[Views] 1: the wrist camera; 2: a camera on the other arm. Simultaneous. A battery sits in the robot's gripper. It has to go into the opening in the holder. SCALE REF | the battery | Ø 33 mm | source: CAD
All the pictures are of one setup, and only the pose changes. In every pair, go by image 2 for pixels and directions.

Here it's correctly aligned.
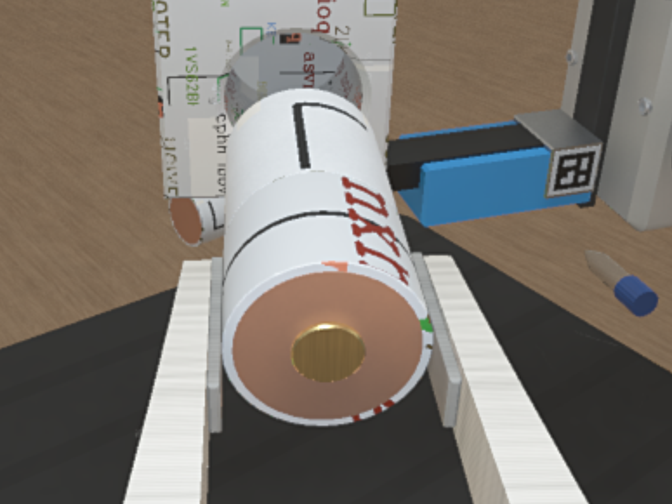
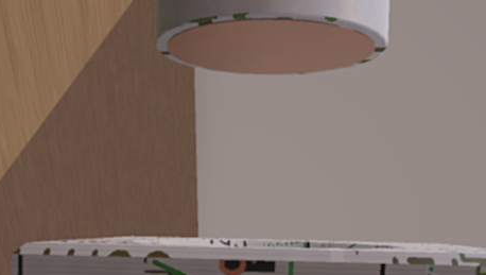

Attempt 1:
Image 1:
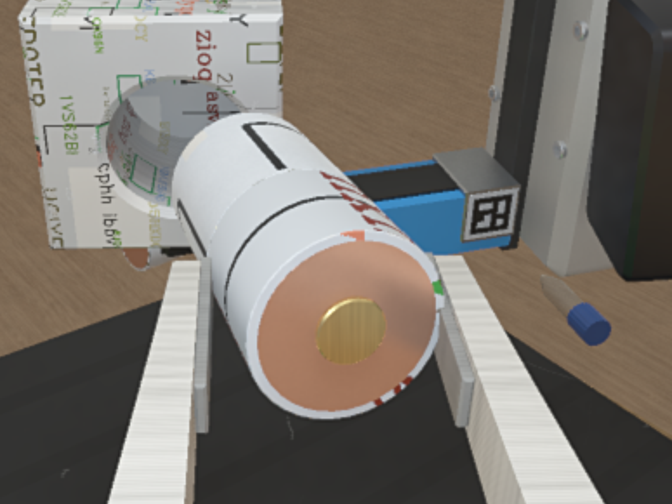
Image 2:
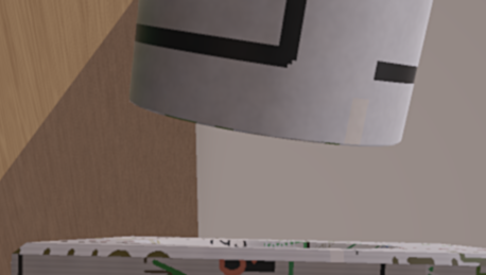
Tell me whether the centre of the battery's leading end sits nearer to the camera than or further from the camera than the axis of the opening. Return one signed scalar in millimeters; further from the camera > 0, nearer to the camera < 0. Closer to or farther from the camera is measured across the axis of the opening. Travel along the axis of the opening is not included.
-15.5
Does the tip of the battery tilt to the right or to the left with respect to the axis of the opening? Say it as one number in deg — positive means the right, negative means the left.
-8
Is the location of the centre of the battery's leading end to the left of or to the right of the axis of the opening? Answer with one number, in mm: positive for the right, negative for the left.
-0.6
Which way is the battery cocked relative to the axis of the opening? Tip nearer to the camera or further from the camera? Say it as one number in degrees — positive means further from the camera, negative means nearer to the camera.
15
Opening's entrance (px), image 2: [265, 243]

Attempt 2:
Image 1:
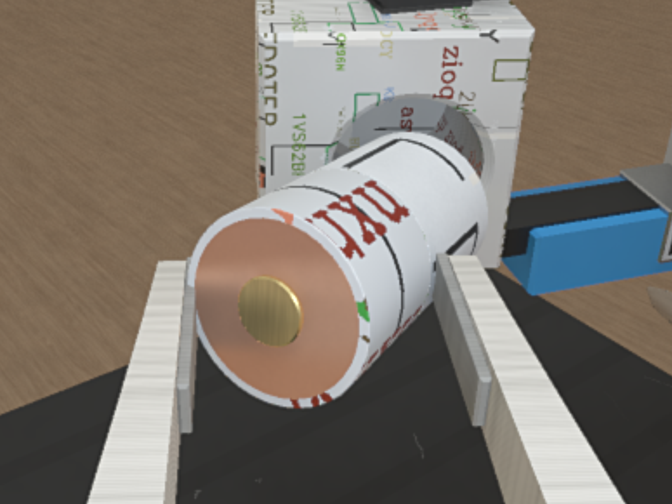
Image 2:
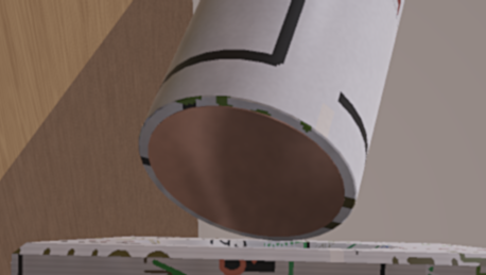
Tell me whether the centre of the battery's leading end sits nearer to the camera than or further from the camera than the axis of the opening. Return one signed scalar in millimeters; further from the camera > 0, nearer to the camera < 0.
0.7
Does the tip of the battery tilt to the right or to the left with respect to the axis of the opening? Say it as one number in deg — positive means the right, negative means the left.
-14
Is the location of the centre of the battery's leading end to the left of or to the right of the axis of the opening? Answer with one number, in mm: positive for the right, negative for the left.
-3.3
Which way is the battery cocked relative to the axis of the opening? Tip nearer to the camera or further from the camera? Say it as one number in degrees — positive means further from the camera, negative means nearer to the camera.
-32
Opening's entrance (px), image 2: [265, 243]
